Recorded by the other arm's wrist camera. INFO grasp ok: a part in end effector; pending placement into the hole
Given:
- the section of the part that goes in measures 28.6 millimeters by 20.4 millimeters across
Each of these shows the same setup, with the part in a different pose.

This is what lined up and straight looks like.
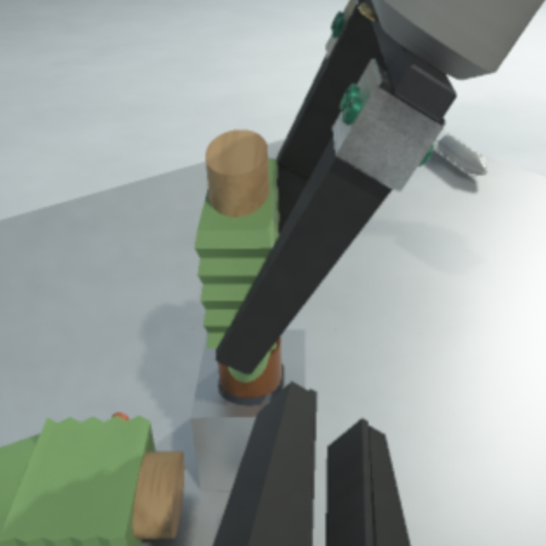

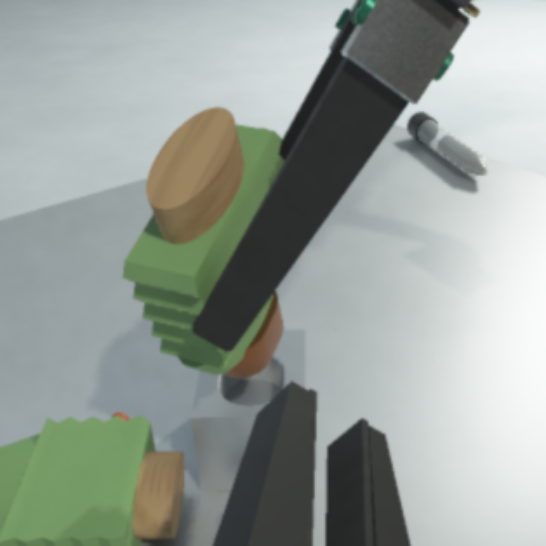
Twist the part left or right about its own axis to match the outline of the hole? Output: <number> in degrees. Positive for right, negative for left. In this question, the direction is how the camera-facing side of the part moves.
21

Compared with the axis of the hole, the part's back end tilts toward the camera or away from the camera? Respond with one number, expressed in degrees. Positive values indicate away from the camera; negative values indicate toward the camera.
-20

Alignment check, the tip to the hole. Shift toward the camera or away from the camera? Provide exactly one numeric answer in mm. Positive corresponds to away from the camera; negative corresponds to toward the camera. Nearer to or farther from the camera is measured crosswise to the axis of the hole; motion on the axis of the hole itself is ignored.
3
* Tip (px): (247, 342)

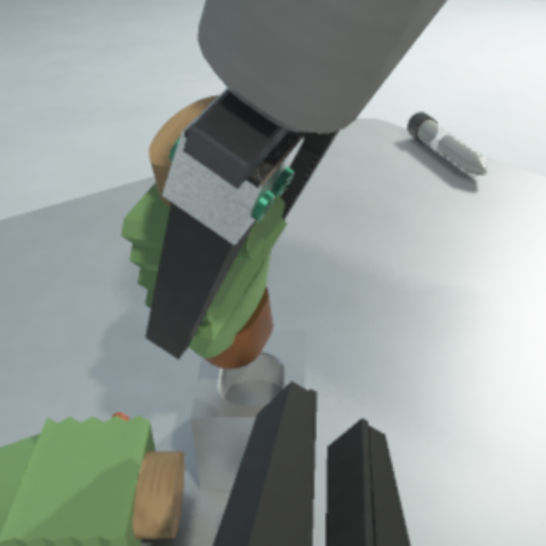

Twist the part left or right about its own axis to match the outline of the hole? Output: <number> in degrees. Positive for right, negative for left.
22

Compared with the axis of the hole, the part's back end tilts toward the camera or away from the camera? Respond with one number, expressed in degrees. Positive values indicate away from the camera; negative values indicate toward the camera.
-10

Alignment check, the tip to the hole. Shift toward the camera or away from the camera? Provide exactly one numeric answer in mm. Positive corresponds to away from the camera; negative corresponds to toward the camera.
-5
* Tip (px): (238, 339)

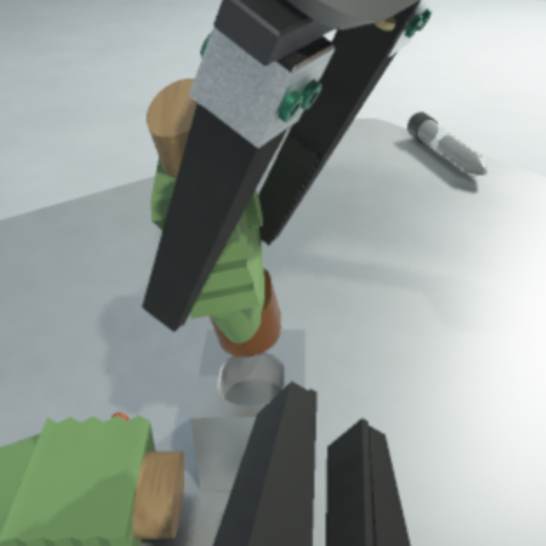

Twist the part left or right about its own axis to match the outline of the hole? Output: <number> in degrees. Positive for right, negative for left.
-3

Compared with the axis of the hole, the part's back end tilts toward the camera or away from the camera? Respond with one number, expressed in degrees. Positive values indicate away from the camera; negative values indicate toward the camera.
-6

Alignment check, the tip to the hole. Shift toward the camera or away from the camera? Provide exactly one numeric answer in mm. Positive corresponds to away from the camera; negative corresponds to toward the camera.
-4
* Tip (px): (251, 328)

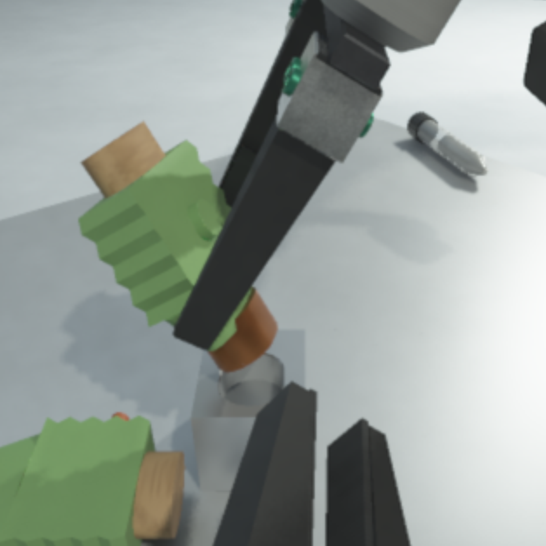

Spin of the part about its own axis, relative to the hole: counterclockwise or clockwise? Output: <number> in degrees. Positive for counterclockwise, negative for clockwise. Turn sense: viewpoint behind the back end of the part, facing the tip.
-8

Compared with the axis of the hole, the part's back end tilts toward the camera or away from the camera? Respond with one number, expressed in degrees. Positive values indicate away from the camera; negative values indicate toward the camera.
13

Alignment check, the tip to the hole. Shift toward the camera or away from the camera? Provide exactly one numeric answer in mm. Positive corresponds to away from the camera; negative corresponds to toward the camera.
-2
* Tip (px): (250, 347)

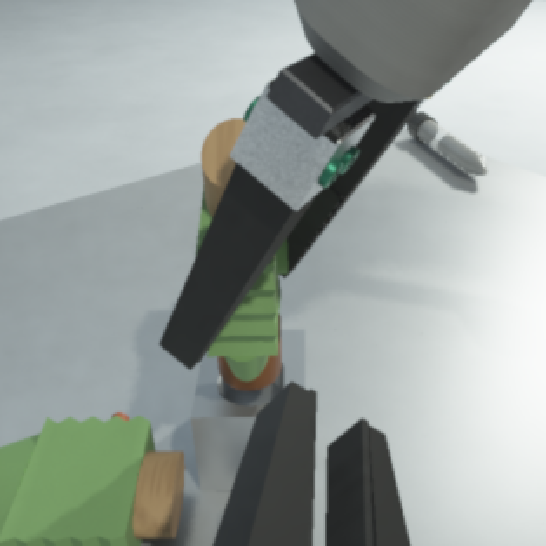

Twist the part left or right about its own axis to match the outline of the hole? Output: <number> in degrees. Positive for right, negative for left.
-2

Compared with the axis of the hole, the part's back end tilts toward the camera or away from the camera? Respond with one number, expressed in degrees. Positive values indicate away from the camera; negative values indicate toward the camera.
-9

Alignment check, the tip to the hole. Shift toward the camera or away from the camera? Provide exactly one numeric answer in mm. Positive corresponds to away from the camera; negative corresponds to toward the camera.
0
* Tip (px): (250, 360)
